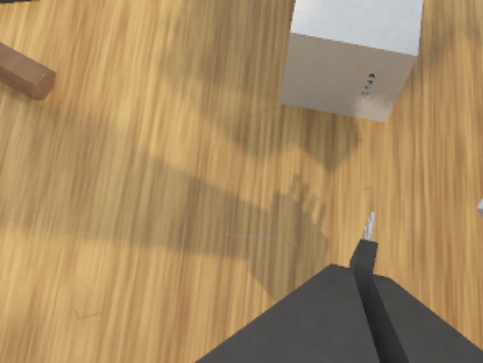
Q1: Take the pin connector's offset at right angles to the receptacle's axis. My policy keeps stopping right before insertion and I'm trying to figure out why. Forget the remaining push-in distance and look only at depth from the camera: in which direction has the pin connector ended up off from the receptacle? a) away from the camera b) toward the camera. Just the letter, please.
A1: a

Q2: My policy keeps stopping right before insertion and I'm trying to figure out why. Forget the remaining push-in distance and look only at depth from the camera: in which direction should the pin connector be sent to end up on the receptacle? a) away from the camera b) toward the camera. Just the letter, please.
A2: b

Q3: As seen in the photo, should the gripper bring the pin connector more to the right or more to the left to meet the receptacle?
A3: It should bring it more to the left.

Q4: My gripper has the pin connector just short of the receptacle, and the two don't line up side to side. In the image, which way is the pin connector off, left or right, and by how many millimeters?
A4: Right, 3.4 mm

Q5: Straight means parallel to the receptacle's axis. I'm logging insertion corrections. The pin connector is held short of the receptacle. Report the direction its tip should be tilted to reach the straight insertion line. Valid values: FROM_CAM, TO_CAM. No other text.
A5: TO_CAM

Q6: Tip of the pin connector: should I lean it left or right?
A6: Left.
